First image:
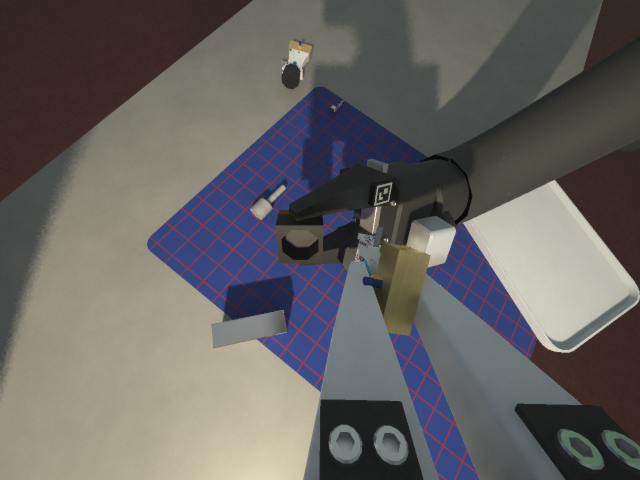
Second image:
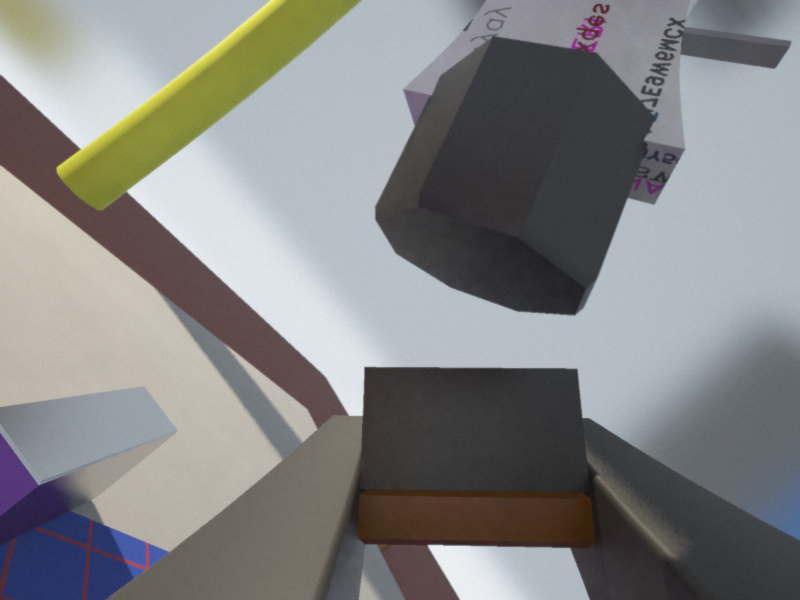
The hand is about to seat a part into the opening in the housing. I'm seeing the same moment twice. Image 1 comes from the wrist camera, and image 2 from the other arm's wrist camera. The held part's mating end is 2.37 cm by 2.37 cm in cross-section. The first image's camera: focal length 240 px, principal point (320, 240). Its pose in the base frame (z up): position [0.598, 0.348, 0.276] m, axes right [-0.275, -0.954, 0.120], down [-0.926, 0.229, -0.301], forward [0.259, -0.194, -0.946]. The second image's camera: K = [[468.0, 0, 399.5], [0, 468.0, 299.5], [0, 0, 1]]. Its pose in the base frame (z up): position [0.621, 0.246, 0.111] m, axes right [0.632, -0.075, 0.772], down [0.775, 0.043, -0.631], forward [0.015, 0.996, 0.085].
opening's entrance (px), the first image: (300, 245)
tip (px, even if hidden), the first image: (355, 253)
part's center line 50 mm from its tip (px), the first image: (382, 275)
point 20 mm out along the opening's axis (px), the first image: (298, 263)
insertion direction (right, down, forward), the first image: [-0.03, -0.54, 0.84]
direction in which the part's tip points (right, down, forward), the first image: [-0.11, -0.16, 0.98]
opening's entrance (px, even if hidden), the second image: (459, 381)
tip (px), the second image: (476, 268)
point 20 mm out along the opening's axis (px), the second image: (457, 277)
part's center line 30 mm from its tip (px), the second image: (570, 50)
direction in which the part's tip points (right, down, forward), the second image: [-0.41, 0.89, -0.19]
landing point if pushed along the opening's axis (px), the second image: (478, 334)
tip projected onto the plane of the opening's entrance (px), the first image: (353, 247)

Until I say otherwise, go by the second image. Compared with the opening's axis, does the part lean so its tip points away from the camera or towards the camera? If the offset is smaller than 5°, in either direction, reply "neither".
neither

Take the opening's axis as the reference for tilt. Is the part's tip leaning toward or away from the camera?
It's leaning away from the camera.

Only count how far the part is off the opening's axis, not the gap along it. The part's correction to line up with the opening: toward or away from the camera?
Away

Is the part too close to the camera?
Yes.

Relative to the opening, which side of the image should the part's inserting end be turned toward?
Right

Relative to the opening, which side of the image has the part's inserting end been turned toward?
Left

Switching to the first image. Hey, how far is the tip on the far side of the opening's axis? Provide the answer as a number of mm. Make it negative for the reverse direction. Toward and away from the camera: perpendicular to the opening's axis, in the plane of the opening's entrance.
+6

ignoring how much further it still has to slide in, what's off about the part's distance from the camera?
it's too far

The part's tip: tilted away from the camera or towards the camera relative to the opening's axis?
away

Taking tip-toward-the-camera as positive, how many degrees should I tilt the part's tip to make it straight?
23 degrees
